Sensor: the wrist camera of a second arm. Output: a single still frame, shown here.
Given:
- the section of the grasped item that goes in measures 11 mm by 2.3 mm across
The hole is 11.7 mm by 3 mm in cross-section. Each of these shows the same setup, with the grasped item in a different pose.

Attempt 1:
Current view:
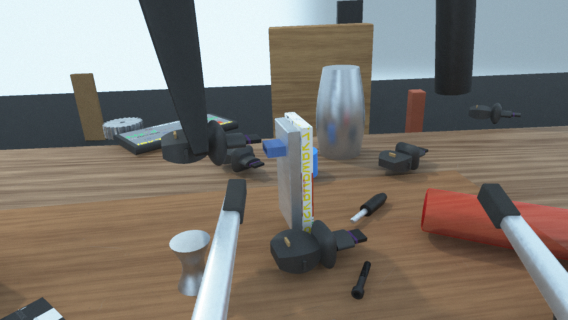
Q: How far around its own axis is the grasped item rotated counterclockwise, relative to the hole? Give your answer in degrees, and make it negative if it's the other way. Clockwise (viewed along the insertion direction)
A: 0

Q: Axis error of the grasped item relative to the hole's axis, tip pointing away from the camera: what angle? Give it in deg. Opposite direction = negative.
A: +4

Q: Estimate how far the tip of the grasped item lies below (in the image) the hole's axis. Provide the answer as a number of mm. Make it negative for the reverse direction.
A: -6.8
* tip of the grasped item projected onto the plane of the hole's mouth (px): [262, 137]
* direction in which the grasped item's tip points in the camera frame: [0.95, -0.11, 0.29]

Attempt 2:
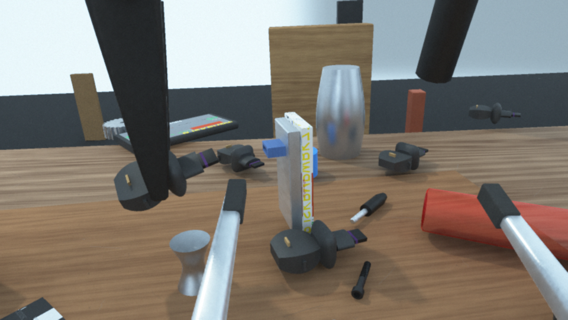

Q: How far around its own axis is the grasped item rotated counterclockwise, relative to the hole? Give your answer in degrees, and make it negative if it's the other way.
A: -23

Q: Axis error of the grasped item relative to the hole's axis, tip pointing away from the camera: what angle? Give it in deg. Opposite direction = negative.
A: +3

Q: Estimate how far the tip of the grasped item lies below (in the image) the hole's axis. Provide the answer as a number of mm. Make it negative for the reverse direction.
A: -0.2
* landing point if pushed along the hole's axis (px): [264, 148]
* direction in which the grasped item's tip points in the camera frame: [0.89, -0.38, 0.25]

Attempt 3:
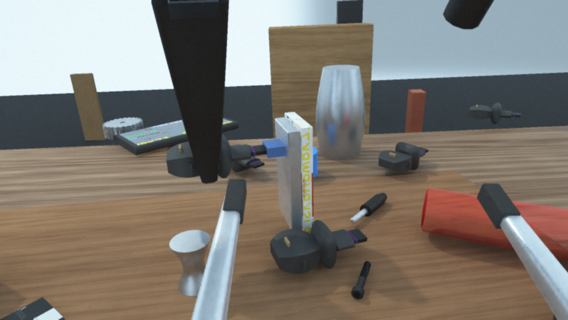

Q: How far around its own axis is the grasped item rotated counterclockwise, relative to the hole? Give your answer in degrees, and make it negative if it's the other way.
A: 0

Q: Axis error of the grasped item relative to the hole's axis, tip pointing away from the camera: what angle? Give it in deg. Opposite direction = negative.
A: 0

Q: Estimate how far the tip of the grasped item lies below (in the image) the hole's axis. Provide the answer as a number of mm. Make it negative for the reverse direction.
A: 0.0
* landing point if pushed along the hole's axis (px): [264, 149]
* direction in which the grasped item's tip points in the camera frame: [0.97, -0.13, 0.22]

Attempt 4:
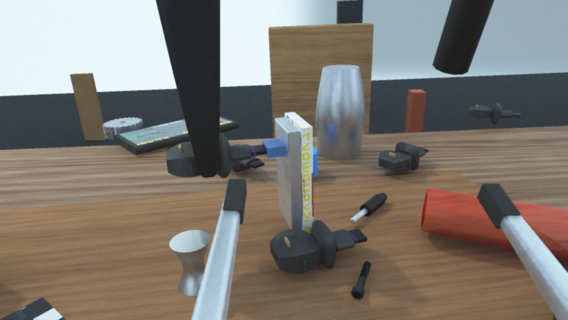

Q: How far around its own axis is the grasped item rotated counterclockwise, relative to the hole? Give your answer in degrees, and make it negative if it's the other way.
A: 0

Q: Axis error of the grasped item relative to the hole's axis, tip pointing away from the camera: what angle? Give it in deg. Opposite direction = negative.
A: 0

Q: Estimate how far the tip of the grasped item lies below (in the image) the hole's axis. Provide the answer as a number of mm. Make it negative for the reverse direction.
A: 0.0
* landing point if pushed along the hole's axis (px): [265, 149]
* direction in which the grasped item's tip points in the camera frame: [0.97, -0.13, 0.22]
